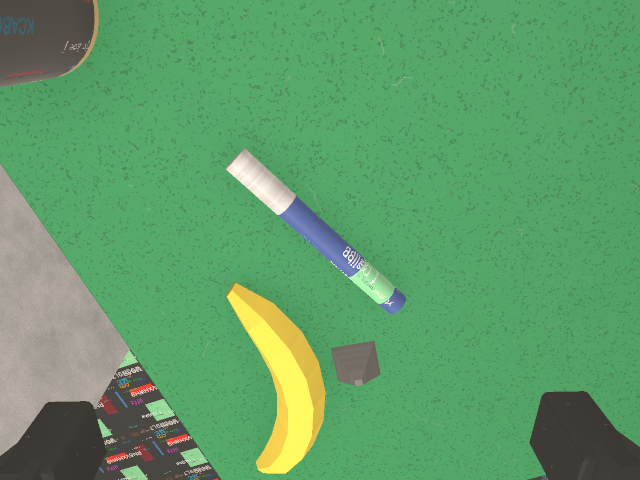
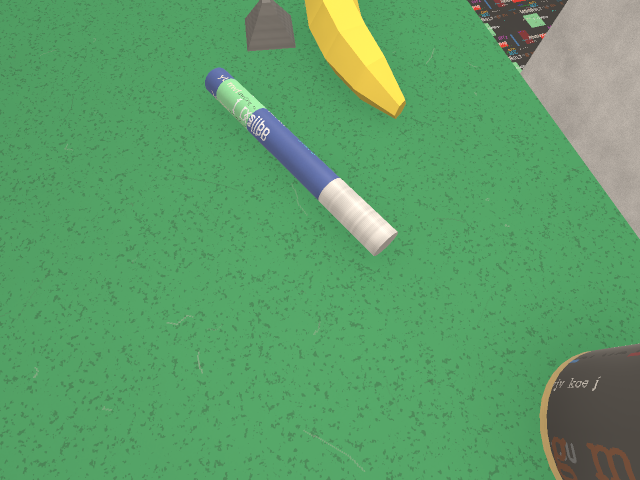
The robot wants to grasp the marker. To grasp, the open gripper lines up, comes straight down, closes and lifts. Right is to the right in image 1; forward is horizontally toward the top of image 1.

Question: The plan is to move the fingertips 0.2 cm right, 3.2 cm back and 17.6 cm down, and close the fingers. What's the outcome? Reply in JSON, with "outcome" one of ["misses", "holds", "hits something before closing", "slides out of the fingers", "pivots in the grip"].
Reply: {"outcome": "holds"}

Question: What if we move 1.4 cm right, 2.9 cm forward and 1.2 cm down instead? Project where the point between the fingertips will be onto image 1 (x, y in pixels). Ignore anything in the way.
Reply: (380, 290)

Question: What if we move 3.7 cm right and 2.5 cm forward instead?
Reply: (493, 332)

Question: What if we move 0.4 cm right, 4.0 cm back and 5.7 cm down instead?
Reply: (327, 382)
